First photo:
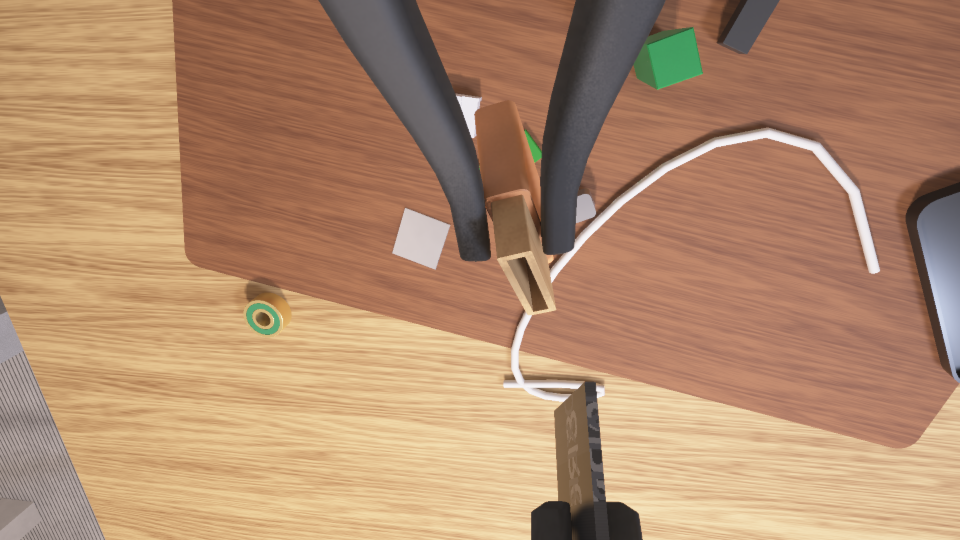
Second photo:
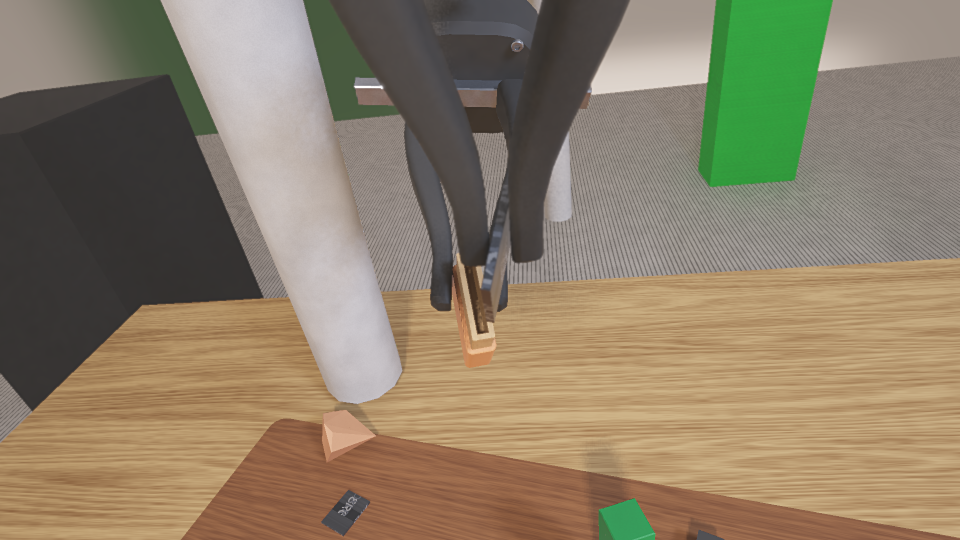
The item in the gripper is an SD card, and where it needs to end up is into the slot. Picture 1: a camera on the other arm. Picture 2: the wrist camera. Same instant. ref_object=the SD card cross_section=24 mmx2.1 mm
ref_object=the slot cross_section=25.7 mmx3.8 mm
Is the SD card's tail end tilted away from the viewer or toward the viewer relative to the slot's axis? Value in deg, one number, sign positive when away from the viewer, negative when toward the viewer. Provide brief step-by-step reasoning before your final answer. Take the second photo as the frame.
If it were straight, the SD card would be seen about 20° from end-on
It's seen about 17° from end-on
Its tail end leans 20 - 17 = 3° toward the viewer, so its leading end points away from the viewer
So: -3
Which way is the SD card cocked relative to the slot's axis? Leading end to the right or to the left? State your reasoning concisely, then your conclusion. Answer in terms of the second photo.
Leading end at [499, 279]
30 mm back along its center line: [497, 239]
If it were straight, that would be at [511, 233]
The difference has a component of 12.9 px to the left
At about 4.68 px/mm, that's 12.9 / 4.68 = 2.8 mm
Its tail end leans asin(2.8 / 30) = 5° that way, so its leading end points to the right
So: Right
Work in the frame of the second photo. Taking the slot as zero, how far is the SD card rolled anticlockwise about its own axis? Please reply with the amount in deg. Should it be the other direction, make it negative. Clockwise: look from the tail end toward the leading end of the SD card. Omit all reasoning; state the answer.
-23
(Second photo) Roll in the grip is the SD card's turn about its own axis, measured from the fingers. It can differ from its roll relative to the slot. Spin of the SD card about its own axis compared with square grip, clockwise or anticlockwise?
Clockwise
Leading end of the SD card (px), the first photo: [572, 397]
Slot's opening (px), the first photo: [529, 286]
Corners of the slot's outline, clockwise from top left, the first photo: [506, 260], [525, 256], [548, 308], [533, 311]
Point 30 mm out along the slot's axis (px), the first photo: [550, 426]
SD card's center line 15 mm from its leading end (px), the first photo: [577, 477]
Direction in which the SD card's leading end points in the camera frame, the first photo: [0.02, -0.89, 0.46]
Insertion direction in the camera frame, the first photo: [-0.08, -0.86, 0.50]
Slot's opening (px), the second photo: [475, 294]
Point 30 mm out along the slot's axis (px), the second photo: [480, 259]
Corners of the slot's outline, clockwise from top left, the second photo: [462, 257], [473, 255], [489, 332], [477, 334]
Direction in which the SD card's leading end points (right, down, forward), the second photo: [0.05, 0.30, 0.95]
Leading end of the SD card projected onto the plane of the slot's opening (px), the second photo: [492, 304]
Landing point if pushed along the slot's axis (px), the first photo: [554, 290]
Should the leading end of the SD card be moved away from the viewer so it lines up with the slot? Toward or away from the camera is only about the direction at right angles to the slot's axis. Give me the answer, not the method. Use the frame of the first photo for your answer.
No
